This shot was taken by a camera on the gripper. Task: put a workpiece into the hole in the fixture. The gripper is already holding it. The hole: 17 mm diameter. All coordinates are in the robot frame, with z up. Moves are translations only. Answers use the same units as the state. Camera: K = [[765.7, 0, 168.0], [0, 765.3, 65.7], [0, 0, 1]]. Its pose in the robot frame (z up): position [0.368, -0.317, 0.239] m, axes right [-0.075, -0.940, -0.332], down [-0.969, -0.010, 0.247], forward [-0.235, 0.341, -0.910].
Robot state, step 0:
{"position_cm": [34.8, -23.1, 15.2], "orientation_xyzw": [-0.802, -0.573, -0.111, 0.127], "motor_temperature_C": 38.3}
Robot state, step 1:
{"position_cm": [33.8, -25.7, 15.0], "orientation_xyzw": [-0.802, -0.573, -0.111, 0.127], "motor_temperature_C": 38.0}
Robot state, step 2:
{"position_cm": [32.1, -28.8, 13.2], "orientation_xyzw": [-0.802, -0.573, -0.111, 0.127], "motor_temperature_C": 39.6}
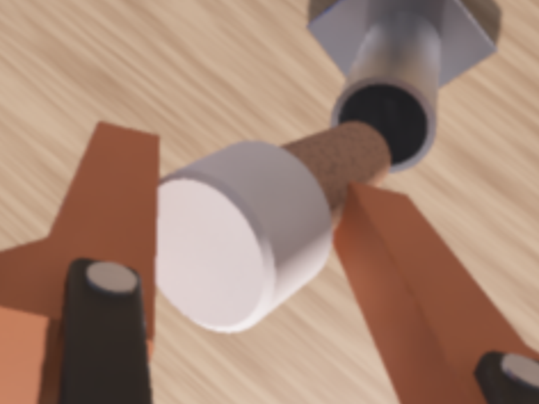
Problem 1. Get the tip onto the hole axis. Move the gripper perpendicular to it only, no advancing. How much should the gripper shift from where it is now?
[0.1, -0.3, 0.0]

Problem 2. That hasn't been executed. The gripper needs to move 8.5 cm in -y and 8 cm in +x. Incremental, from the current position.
[8.0, -8.5, 0.0]

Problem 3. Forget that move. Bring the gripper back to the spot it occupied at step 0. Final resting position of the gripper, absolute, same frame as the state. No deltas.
[34.8, -23.1, 15.2]
